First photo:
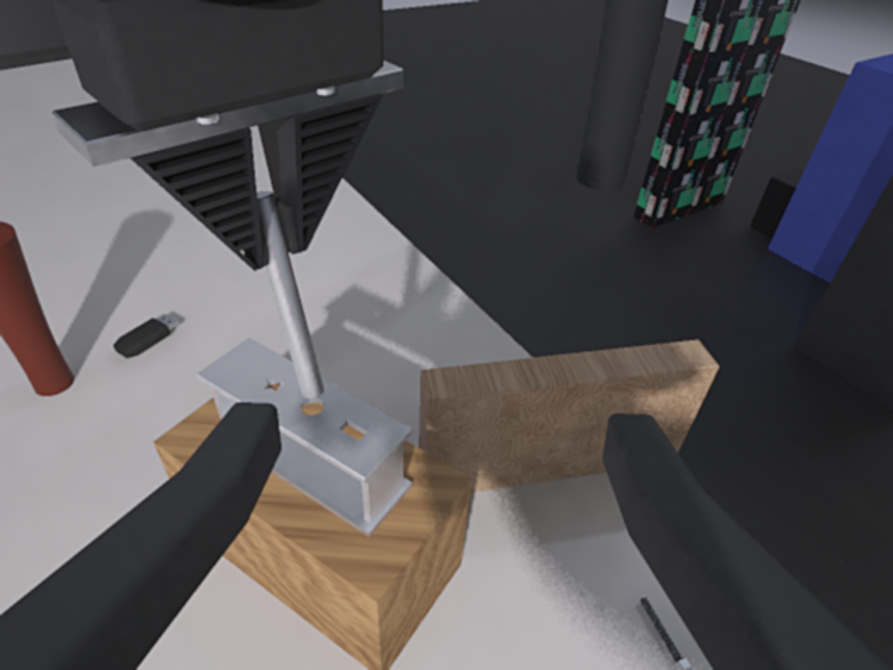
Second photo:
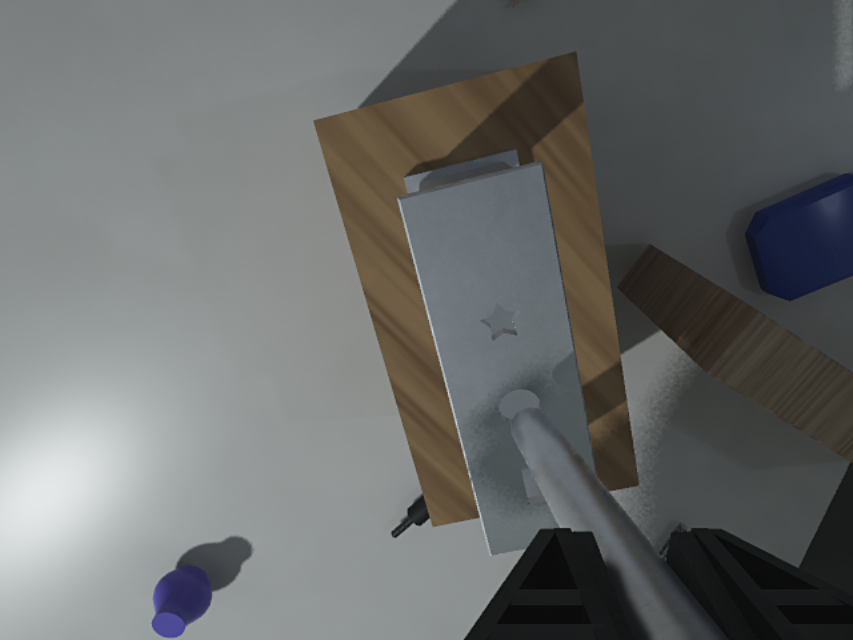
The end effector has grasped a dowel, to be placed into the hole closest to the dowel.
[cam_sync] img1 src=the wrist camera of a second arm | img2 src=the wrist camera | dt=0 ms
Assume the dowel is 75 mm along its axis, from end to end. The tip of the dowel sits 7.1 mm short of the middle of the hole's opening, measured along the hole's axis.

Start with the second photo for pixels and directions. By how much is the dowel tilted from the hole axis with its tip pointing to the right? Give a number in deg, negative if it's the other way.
-5

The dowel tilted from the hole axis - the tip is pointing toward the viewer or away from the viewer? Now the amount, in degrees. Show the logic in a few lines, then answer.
If it were straight, the dowel would be seen about 32° from end-on
It's seen about 19° from end-on
Its tail end leans 32 - 19 = 13° toward the viewer, so its tip points away from the viewer
Answer: 13° away

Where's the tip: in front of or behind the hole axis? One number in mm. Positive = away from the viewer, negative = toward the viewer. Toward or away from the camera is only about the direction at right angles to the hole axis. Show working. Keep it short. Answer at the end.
The second photo: tip at (530, 427), hole at (519, 408)
The first photo: tip at (313, 392), hole at (312, 406)
Let g be the gap along the axis, d the offset away from the second photo's camera, and s the offset to the right in the second photo
s ≈ 0.9 mm
In the second photo it looks 4.2 mm out along the axis: 0.49 g + 0.87 d - 0.01 s = 4.2
In the first photo it looks 4.9 mm out along the axis: 0.68 g - 0.51 d + 0.52 s = 4.9
Solving: g = 7.1 mm, d = 0.8 mm
Answer: 0.8

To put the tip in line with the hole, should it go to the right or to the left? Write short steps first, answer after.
Tip at (530, 427), hole at (519, 408)
Gap along the axis ≈ 7.1 mm
Pushed straight in, it lands at (525, 409)
Its miss has a component of 4.4 px to the right
Scale that way ≈ 4.72 px/mm
Offset = 4.4 / 4.72 = 0.9 mm
Answer: Left

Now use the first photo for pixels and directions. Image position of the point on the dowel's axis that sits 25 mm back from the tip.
(297, 334)

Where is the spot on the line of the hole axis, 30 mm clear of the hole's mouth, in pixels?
(303, 347)

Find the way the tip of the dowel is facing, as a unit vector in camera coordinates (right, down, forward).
[0.11, 0.86, 0.50]

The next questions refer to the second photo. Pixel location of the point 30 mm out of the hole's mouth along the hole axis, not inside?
(547, 495)

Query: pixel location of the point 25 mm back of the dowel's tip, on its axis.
(559, 471)

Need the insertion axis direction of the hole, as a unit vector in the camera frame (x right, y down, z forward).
[0.00, -0.34, 0.94]

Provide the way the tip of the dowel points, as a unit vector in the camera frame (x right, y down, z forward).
[-0.01, -0.11, 0.99]

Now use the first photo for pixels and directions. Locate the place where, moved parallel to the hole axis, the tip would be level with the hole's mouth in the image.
(315, 405)

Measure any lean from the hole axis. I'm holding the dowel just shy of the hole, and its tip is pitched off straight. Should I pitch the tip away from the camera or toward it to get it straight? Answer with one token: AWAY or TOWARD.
AWAY

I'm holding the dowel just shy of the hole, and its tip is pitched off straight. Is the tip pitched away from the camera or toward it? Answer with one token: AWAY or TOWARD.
TOWARD

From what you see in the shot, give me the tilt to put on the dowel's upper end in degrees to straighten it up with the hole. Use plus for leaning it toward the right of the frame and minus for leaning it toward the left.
6°

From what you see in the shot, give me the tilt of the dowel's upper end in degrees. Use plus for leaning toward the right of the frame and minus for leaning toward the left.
-6°
